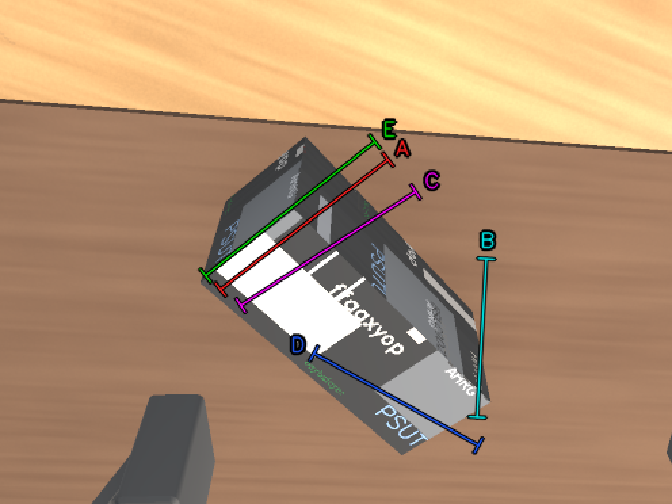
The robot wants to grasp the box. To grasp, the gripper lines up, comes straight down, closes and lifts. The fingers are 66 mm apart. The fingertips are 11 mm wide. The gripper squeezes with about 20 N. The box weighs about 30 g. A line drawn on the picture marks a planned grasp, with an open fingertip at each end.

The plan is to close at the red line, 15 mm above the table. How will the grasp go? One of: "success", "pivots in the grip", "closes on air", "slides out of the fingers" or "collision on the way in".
success
